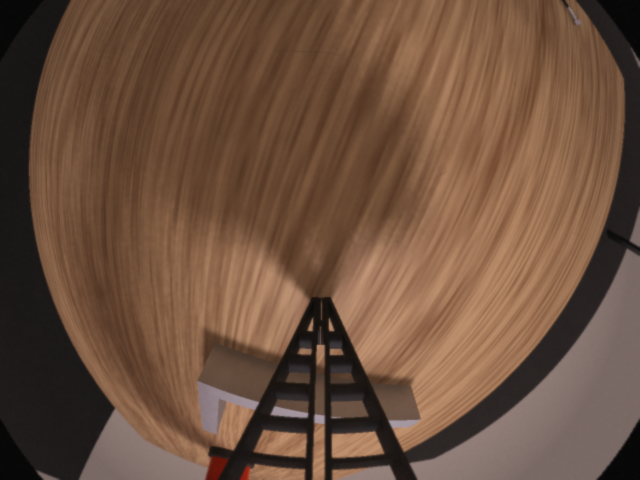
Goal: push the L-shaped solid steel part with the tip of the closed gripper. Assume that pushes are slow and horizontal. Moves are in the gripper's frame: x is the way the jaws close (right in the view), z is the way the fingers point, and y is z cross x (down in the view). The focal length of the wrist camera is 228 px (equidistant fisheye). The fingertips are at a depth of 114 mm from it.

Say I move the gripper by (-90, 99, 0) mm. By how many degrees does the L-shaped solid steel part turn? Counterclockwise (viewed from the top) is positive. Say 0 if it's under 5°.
28

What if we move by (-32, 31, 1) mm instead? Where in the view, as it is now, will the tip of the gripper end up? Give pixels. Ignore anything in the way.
(267, 340)

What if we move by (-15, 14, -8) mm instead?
(291, 333)

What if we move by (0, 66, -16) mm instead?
(319, 395)
